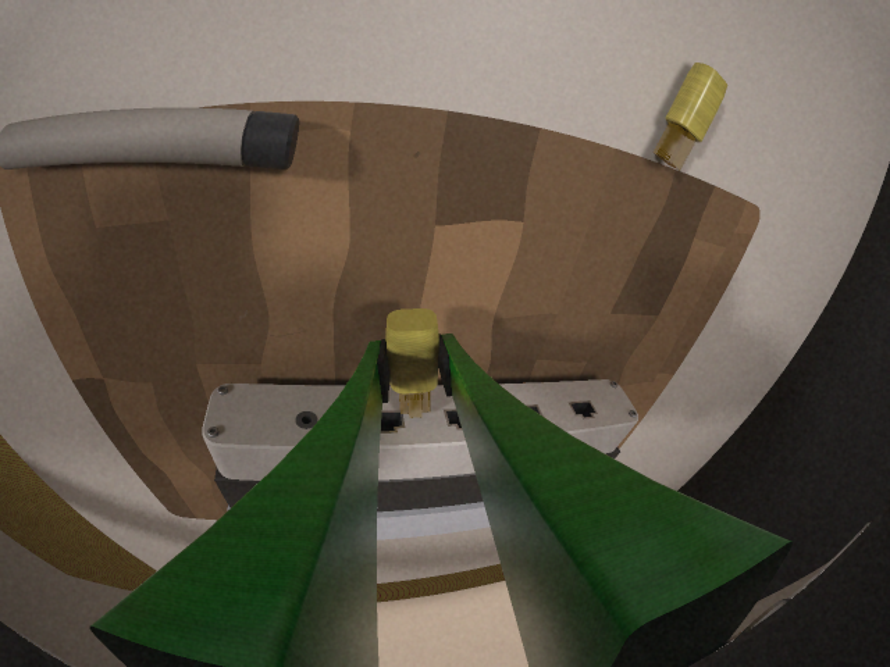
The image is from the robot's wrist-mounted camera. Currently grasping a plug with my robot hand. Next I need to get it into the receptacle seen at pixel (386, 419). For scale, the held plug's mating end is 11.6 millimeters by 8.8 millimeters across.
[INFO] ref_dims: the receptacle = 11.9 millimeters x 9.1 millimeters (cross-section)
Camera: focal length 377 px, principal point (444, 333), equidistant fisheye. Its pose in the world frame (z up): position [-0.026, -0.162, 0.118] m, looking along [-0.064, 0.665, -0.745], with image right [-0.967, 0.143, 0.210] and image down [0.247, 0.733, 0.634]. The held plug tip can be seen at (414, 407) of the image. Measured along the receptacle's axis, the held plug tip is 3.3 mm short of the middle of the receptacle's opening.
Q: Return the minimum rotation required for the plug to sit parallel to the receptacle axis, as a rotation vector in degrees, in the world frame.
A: [0, 0, -10]
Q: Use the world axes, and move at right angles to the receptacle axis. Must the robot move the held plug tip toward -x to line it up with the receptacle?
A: no
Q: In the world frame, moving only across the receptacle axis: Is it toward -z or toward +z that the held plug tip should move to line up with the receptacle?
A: +z
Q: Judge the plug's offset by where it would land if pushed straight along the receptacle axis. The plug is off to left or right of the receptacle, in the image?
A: Right
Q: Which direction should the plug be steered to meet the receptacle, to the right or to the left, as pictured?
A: It should be steered to the left.
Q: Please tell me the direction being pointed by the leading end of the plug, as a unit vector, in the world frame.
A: [0.18, 0.98, 0.01]
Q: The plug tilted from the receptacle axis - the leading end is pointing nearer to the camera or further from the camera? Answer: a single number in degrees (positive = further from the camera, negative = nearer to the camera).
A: 2
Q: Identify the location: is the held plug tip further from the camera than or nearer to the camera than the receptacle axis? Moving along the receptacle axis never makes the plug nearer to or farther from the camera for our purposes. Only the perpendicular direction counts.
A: further
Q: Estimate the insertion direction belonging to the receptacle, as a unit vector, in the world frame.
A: [0.35, 0.94, 0.00]
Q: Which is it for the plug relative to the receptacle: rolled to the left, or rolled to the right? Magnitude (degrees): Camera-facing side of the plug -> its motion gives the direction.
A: left, 5°
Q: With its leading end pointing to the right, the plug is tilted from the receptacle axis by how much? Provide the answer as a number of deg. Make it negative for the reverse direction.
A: 10
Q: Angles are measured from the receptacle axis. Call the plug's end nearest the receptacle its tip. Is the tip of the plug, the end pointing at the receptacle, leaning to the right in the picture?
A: Yes
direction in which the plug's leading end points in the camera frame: [-0.03, 0.77, 0.64]
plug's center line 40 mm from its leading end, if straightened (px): (433, 328)
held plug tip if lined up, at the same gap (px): (387, 414)
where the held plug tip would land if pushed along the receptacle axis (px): (413, 412)
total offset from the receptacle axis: 11.9 mm
